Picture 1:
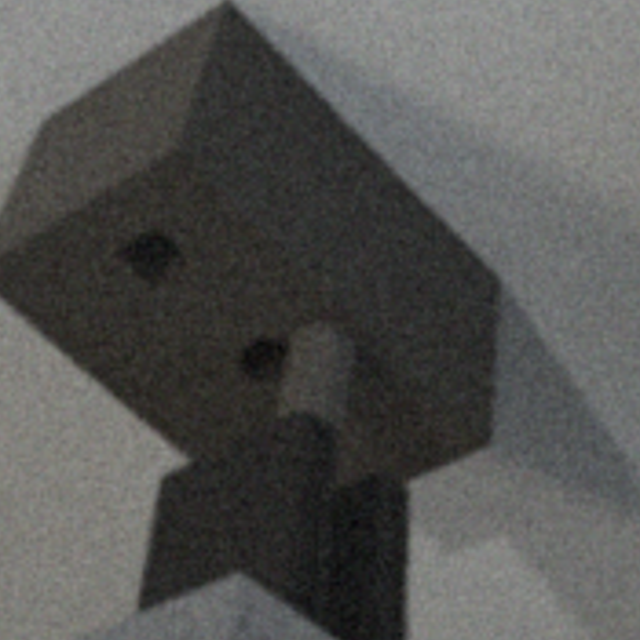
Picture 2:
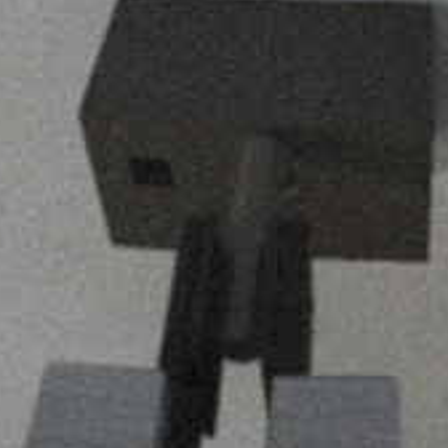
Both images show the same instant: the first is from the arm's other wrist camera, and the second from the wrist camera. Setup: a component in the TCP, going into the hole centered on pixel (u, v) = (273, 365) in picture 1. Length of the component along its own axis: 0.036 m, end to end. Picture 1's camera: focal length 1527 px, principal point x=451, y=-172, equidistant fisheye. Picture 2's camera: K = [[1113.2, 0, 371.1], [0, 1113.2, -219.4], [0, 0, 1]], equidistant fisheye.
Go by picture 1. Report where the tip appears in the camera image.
x=323, y=343
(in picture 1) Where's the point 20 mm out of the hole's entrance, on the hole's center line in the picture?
x=245, y=499
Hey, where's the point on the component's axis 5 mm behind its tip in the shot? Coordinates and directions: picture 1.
x=317, y=375
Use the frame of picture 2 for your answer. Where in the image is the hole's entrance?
x=273, y=179
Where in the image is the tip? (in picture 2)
x=265, y=149
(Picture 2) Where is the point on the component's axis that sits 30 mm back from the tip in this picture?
x=242, y=315
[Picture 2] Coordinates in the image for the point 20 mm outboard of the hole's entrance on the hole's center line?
x=258, y=282
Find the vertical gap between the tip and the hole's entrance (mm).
1 mm
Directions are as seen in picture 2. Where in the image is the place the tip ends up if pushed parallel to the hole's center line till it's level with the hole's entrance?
x=266, y=144
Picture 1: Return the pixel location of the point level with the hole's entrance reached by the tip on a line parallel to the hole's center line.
x=325, y=335
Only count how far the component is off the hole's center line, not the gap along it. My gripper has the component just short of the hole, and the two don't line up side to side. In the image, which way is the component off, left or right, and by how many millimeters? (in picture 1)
Right, 5 mm
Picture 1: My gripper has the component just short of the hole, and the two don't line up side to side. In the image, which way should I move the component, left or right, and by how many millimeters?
Left, 5 mm
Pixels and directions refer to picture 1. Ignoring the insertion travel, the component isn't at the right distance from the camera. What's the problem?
It's too close to the camera.
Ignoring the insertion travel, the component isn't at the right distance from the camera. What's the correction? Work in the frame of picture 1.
Move it farther from the camera.
